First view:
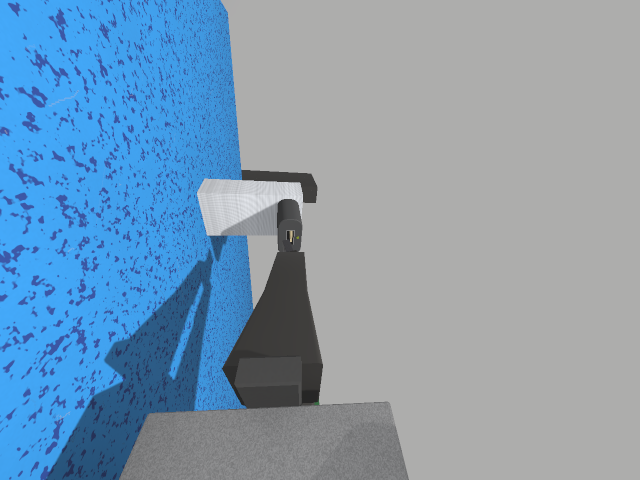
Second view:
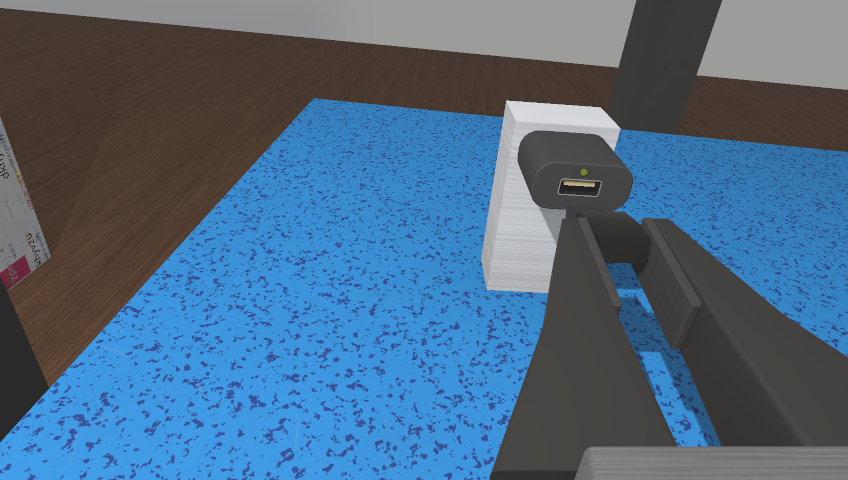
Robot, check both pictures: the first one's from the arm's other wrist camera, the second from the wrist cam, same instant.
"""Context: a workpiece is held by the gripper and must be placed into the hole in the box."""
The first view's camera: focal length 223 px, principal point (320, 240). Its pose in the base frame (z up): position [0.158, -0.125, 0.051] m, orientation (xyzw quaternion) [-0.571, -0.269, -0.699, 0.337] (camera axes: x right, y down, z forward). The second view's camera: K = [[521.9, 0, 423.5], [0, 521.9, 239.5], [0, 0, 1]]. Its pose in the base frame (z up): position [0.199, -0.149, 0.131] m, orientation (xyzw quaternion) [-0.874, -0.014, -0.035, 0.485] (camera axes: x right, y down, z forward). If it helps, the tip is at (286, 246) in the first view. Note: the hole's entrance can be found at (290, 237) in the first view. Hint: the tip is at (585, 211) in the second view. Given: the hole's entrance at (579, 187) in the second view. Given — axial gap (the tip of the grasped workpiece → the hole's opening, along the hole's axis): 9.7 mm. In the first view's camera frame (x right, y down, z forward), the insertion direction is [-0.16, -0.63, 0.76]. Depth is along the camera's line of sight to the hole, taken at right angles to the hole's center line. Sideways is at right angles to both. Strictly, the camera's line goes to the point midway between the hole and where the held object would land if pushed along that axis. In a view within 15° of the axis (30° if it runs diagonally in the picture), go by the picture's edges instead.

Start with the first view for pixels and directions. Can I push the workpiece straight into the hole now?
Not yet. Tilt the workpiece's rear end 10.9° left, pivoting on its tip. Roll it 4.3° clockwise, as seen from its rear end. Move the workpiece 3 mm right. Then guide it straight in.
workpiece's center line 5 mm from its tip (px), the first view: (287, 251)
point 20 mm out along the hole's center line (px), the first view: (292, 257)
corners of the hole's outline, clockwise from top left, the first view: (286, 230), (294, 230), (293, 244), (286, 244)
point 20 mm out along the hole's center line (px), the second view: (598, 219)
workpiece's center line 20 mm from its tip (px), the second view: (609, 235)
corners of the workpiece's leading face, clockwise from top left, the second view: (566, 204), (606, 204), (604, 218), (564, 219)
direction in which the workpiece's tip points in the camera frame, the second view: [-0.03, -0.36, 0.93]
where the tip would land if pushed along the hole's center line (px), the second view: (577, 196)
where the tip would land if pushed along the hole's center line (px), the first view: (285, 237)
